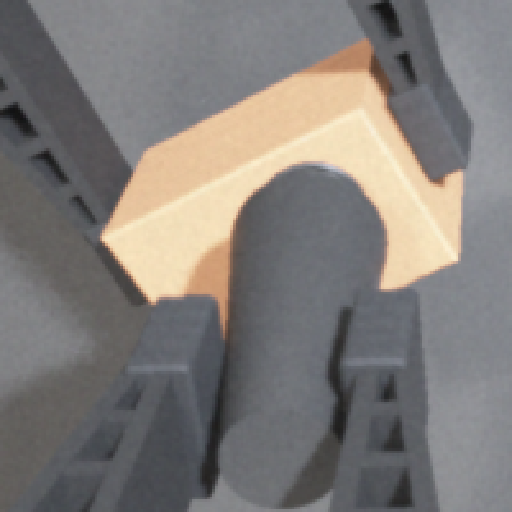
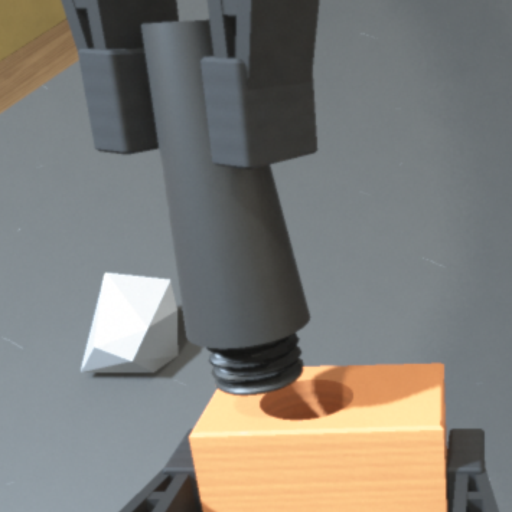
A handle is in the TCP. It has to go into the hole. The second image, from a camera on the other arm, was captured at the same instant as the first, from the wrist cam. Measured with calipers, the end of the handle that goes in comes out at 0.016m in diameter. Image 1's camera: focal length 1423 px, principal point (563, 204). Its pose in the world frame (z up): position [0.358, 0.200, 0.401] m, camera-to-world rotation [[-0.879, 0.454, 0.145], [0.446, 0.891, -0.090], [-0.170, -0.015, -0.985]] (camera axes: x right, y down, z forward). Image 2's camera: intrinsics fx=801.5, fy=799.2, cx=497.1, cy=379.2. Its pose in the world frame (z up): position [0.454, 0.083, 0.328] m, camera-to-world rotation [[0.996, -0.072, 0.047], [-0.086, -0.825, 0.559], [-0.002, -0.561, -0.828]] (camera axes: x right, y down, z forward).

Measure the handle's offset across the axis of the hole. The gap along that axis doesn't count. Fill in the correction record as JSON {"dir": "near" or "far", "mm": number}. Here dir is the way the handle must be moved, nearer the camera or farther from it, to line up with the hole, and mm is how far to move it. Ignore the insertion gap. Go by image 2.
{"dir": "far", "mm": 3.1}

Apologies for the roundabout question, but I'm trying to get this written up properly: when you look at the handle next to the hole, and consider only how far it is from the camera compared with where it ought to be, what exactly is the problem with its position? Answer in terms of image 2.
It's too close to the camera

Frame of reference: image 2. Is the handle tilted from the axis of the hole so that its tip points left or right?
Right

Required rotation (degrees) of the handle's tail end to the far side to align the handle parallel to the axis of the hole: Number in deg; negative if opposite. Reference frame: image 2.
-1

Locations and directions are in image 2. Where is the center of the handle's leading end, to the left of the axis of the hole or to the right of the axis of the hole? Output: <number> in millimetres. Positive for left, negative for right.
7.7

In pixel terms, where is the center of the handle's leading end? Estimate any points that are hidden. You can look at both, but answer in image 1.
(314, 209)

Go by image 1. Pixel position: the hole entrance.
(297, 233)

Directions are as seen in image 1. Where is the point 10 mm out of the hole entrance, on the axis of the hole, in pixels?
(288, 267)

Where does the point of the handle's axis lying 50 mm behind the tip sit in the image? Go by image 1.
(287, 412)

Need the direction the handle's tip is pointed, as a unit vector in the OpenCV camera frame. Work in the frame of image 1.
[-0.10, -0.44, 0.89]

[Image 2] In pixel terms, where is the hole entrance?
(307, 398)

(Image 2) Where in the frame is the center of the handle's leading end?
(260, 378)

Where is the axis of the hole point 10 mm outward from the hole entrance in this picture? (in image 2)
(301, 350)

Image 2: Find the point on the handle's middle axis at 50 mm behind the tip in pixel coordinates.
(199, 82)

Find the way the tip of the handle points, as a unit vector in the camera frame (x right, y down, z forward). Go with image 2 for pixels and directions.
[0.06, 0.90, 0.42]

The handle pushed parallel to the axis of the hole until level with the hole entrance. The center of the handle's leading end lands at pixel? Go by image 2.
(265, 411)

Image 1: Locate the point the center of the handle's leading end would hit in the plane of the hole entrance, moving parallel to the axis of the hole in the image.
(319, 187)

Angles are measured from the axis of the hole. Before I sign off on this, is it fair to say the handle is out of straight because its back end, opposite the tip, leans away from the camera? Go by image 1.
No
